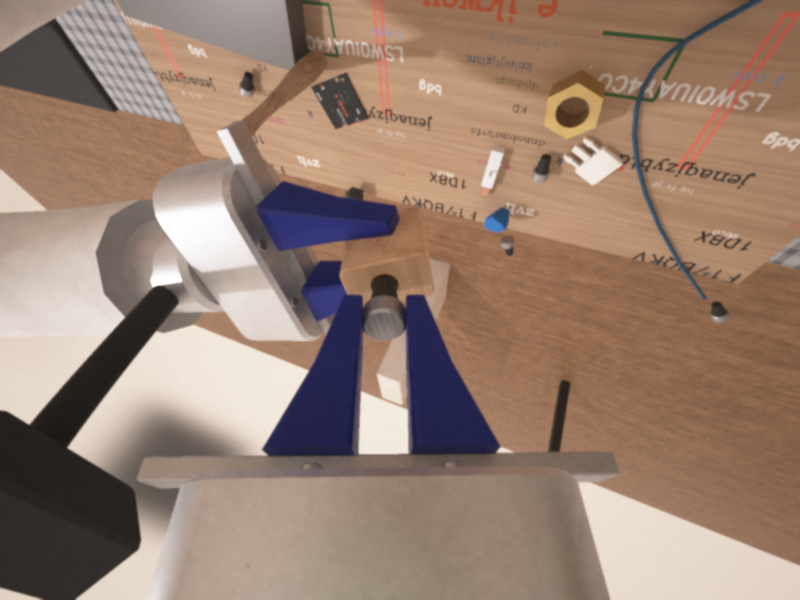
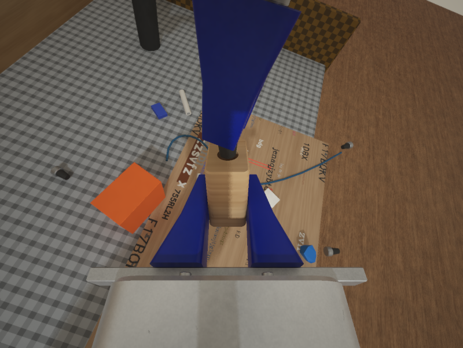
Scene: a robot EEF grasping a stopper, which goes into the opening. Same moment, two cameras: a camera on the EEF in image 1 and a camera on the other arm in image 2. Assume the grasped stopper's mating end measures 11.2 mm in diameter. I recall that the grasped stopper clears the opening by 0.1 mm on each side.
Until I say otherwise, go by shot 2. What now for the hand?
It's lined up and straight, so guide it straight in.
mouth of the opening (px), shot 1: (384, 285)
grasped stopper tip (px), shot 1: (384, 286)
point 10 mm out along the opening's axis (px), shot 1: (384, 301)
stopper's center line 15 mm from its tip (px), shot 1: (384, 310)
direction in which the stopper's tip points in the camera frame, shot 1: [-0.02, -0.63, 0.78]
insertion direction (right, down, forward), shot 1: [-0.02, -0.63, 0.78]
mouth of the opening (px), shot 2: (227, 154)
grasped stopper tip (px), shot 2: (227, 154)
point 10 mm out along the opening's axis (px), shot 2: (227, 137)
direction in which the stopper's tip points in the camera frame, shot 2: [0.00, 0.79, 0.61]
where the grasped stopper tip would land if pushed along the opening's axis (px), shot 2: (227, 154)
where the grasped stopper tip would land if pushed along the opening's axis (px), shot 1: (384, 285)
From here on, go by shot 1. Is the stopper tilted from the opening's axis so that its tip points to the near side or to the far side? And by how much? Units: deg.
0°
